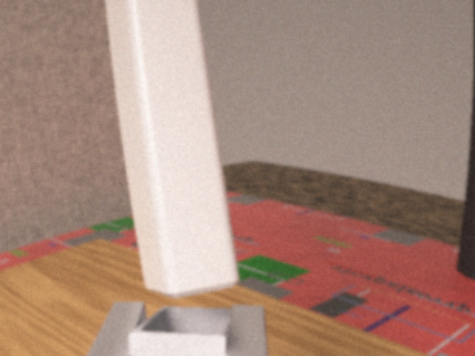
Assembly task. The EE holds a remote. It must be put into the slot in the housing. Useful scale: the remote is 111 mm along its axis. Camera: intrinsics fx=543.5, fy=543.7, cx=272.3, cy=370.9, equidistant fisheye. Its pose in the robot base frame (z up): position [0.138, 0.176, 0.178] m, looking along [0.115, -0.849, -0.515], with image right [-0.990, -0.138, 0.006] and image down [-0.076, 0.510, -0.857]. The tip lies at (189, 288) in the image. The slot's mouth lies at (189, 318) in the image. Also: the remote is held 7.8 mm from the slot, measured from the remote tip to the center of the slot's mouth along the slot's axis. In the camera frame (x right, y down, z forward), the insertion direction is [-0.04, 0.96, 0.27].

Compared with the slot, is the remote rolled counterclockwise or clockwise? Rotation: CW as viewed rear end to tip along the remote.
counterclockwise

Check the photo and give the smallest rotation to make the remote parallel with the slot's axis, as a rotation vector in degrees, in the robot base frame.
[1, -10, -3]

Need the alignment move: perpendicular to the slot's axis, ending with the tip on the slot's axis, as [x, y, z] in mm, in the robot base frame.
[0.1, -0.6, -0.2]

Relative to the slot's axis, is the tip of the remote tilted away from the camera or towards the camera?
towards

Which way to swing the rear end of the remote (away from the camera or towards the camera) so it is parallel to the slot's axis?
towards

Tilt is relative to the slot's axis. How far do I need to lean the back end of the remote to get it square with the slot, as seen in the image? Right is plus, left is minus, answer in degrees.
10°

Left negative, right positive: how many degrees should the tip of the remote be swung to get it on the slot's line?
-10°
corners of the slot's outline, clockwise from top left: (137, 331), (166, 307), (230, 309), (218, 334)
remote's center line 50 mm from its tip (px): (159, 92)
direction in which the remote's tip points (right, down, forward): [0.14, 0.95, 0.27]
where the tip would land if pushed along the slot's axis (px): (188, 319)
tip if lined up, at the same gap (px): (189, 288)
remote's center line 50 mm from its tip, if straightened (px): (196, 88)
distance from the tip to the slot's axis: 0.6 mm
